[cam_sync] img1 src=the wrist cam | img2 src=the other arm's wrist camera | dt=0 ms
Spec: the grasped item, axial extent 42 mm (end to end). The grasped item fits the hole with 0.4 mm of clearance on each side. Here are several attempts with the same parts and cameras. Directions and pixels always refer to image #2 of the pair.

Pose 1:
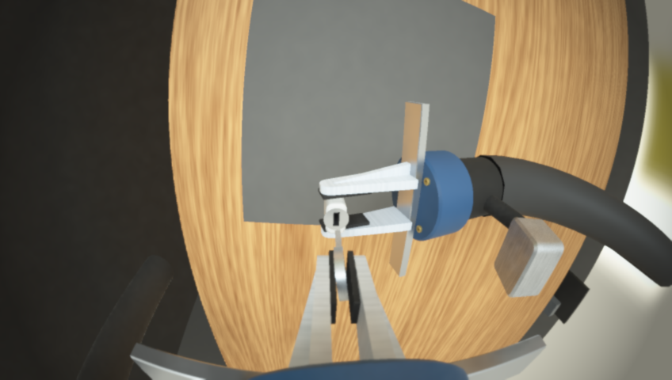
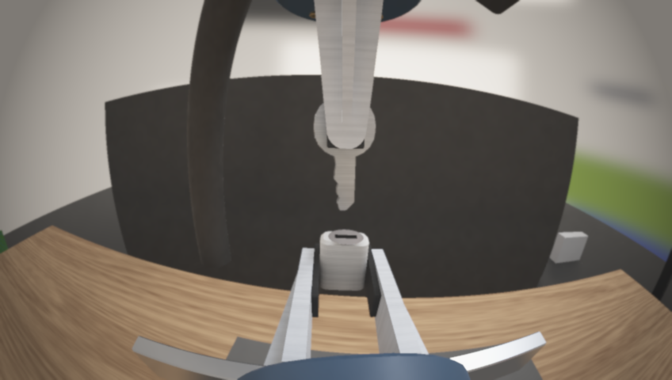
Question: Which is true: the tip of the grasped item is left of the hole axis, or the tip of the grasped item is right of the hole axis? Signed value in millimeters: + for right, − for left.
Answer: -2.0
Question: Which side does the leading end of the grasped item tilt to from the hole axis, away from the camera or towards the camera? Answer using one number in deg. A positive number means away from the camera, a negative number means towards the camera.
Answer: -3.2
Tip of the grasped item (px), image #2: [342, 209]
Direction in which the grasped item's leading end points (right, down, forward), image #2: [-0.02, 0.98, 0.18]

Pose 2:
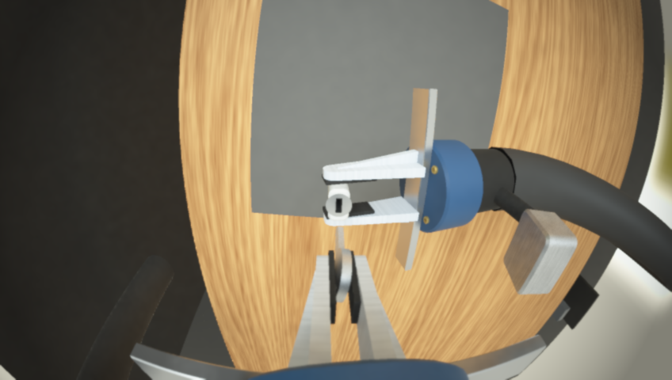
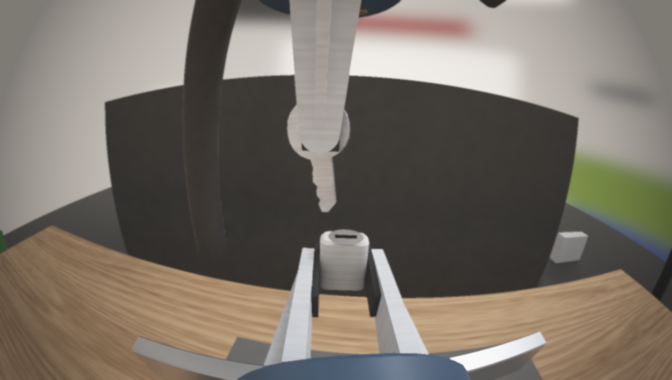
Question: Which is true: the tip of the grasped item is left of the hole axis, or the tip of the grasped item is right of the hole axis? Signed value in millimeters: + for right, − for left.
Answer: -8.2
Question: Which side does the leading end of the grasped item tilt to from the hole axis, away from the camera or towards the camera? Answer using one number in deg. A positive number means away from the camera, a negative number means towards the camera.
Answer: -0.8
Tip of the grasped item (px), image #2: [325, 210]
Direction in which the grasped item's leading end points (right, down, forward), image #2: [0.08, 0.97, 0.22]

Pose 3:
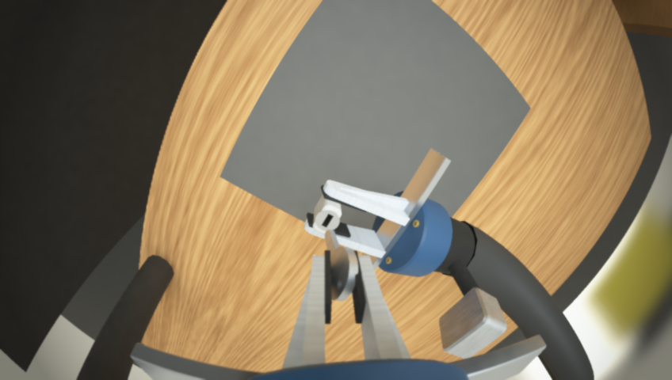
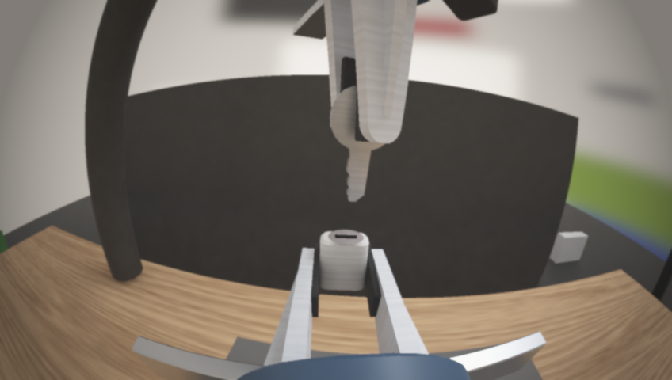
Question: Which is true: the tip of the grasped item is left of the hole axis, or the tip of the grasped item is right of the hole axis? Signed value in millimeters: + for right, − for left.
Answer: 1.3
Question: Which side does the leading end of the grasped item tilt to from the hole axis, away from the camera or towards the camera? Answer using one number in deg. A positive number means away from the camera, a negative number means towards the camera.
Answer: 8.4
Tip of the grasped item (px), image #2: [351, 199]
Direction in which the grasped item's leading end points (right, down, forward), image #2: [-0.11, 0.92, 0.38]

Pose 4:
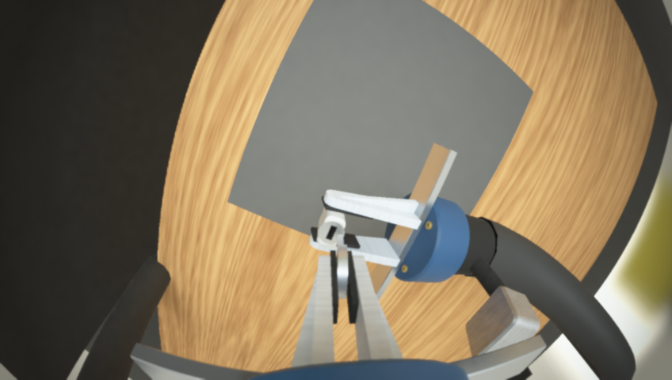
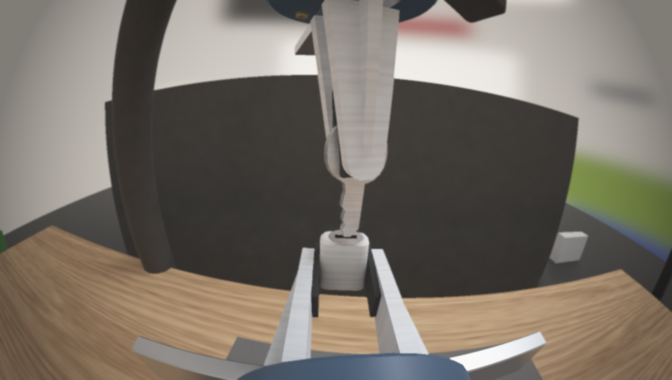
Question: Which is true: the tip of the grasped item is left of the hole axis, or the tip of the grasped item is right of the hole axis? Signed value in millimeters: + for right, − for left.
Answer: -0.1
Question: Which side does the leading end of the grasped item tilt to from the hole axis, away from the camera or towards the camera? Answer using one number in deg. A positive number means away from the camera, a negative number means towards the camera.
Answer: -2.8
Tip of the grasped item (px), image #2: [345, 235]
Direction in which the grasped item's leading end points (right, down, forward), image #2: [-0.11, 0.97, 0.19]

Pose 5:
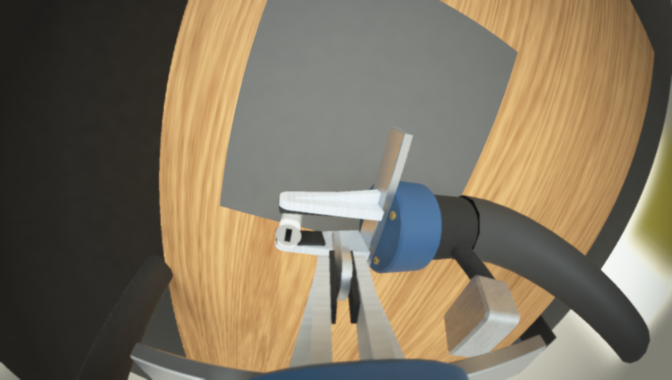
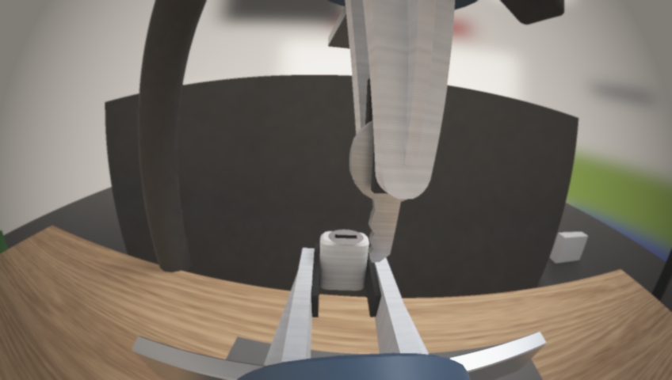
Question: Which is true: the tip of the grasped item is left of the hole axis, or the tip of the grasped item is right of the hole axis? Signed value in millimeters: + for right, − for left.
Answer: 10.5
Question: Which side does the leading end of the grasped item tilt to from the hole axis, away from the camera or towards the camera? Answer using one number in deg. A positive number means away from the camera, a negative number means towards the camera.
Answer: 2.4
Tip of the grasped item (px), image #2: [374, 260]
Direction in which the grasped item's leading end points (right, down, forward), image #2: [-0.10, 0.95, 0.28]
